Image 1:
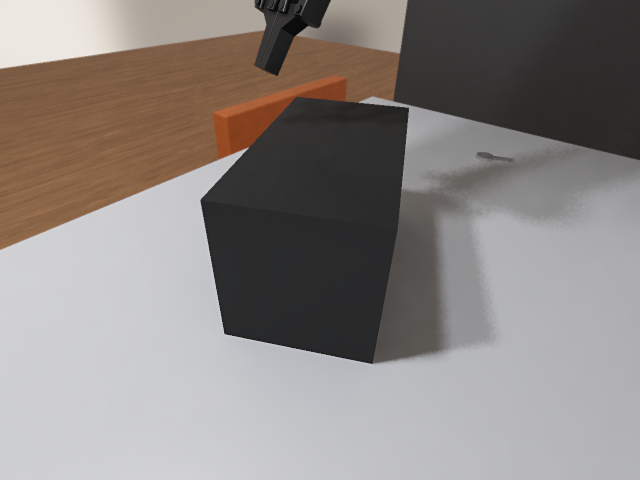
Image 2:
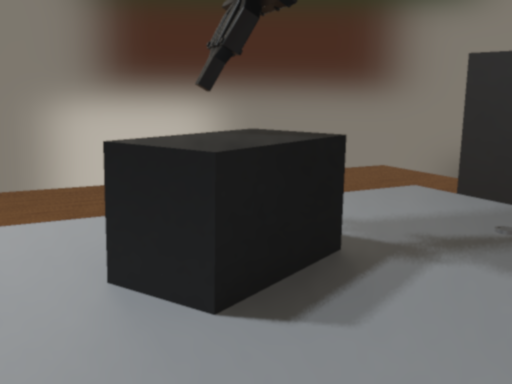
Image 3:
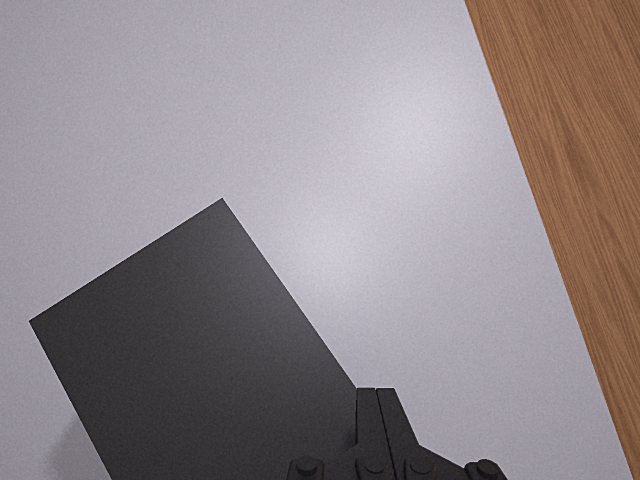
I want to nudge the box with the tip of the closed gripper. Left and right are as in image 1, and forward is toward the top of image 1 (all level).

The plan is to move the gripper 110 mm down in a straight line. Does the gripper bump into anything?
Yes.
